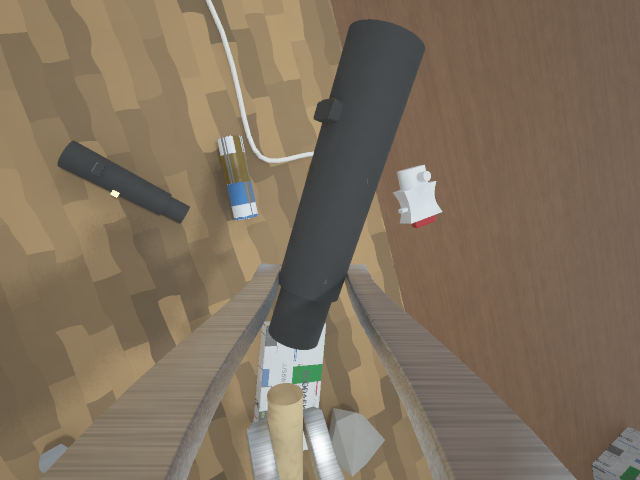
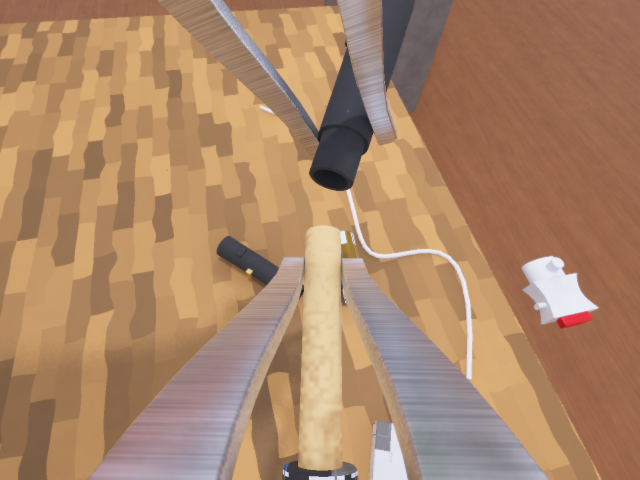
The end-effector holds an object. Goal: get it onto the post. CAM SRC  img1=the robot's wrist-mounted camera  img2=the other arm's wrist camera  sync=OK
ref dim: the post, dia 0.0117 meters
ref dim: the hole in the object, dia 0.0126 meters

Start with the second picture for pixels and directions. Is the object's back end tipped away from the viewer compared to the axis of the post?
No
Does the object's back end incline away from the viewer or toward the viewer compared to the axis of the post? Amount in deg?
Toward, 4 degrees
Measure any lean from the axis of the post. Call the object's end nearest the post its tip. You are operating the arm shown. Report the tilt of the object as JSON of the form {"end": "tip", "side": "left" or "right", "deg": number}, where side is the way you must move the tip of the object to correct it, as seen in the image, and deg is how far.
{"end": "tip", "side": "right", "deg": 16}
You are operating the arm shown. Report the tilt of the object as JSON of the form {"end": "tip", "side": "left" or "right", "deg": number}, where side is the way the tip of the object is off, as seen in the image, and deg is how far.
{"end": "tip", "side": "left", "deg": 16}
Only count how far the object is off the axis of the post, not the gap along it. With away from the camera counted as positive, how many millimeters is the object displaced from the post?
-1 mm
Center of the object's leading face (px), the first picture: x=293, y=336
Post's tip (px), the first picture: x=285, y=393
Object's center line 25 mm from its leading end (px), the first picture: x=316, y=262
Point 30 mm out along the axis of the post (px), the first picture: x=284, y=307
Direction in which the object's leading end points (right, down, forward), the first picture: [-0.30, 0.94, 0.16]
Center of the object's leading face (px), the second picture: x=330, y=179
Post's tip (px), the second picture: x=323, y=232
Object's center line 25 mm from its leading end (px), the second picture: x=349, y=122
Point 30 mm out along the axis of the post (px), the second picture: x=324, y=158
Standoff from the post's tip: 20 mm
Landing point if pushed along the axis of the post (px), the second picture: x=330, y=231
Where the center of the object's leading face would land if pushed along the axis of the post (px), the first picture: x=293, y=394
